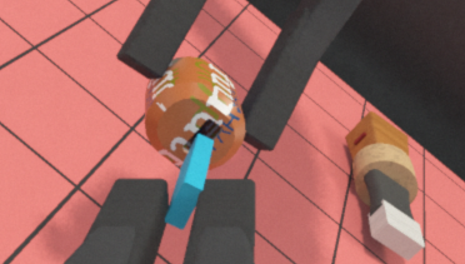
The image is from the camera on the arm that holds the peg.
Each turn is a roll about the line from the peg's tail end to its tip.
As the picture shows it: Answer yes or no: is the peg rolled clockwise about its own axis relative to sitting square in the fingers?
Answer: Yes
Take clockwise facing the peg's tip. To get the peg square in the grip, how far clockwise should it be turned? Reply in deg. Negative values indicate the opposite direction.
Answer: 27
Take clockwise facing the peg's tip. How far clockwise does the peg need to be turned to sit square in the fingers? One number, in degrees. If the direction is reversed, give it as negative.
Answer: 27
